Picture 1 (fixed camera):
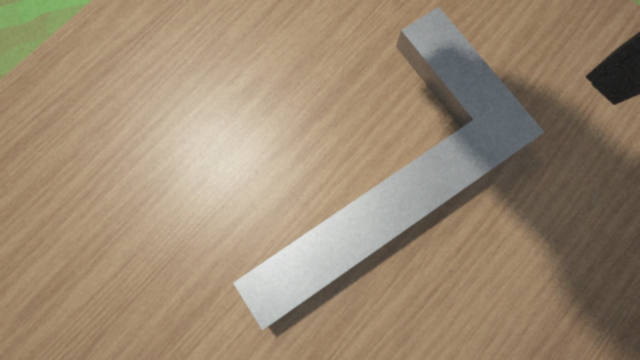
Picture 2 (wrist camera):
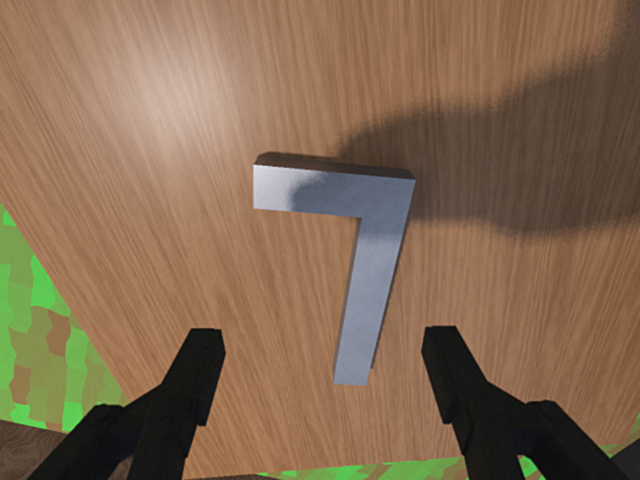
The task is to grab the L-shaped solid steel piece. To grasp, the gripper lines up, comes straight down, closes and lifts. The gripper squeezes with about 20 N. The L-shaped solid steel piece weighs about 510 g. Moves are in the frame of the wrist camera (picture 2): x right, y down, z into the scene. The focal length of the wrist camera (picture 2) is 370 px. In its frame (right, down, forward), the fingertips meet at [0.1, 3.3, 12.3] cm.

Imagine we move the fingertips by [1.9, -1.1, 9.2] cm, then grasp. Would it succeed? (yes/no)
yes
